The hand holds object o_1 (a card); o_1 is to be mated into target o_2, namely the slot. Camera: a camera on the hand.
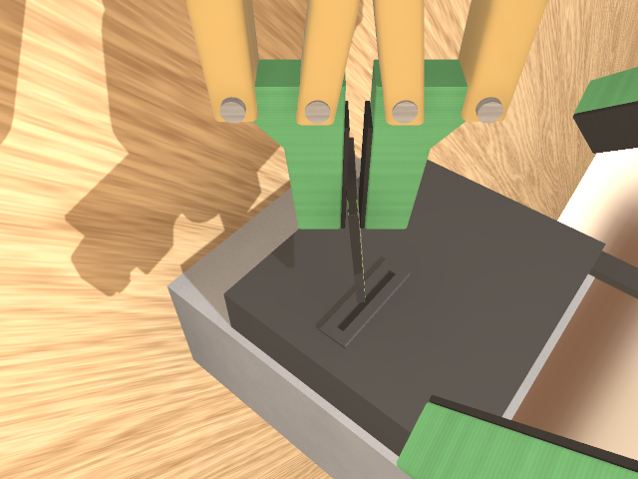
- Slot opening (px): [367, 299]
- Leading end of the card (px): [358, 263]
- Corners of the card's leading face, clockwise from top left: [353, 228], [360, 227], [365, 302], [356, 303]
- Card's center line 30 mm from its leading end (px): [351, 179]
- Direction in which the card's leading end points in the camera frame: [0.11, 0.64, 0.76]
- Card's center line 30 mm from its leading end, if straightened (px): [365, 175]
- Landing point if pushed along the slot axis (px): [356, 291]
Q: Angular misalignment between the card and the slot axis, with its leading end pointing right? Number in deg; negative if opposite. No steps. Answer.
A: +6
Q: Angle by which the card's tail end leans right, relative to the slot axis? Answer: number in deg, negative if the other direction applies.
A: -6
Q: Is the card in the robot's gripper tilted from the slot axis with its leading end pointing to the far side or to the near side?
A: Far side
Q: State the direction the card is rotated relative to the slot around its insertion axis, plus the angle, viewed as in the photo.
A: counterclockwise, 39°
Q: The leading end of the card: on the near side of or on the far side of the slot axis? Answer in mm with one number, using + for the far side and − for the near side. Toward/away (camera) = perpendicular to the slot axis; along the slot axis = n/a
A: +2.1
